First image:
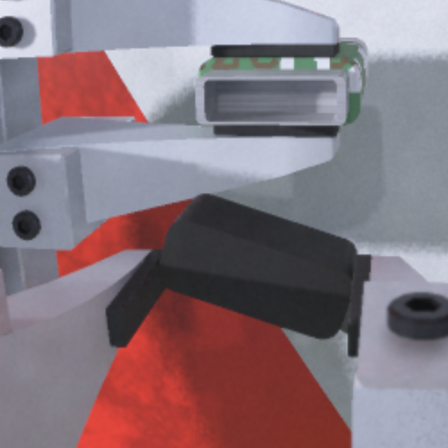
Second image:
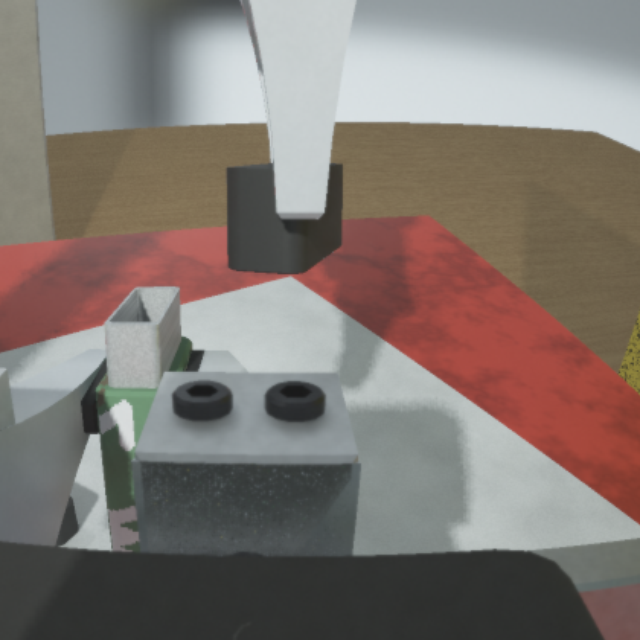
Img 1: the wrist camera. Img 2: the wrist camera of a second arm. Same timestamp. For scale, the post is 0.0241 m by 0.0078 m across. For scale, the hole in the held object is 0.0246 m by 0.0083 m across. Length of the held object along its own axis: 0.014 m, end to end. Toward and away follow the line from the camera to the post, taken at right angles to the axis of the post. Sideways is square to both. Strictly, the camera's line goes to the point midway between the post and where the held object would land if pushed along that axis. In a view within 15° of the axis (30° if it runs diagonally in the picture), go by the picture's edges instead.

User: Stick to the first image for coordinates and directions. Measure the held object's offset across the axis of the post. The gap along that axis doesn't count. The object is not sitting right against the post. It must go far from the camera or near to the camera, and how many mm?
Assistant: Near to the camera, by 18.6 mm.
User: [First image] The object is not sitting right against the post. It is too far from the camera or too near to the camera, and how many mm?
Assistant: Too far from the camera, by 18.6 mm.
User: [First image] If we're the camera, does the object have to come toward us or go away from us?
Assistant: toward us
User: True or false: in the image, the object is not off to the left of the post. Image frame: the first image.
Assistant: True
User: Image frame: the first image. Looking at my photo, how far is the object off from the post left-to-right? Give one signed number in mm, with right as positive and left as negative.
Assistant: +11.6 mm
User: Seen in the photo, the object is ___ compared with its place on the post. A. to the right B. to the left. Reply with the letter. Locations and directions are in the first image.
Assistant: A
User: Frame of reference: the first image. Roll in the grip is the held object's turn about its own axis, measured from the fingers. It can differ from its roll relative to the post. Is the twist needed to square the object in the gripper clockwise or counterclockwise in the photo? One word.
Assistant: counterclockwise
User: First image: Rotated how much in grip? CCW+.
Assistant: -18°
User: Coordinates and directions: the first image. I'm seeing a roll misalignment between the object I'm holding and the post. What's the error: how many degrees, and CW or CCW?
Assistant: 18° CW
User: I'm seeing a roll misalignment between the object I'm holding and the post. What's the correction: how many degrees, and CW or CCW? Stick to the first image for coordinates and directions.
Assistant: 18° CCW
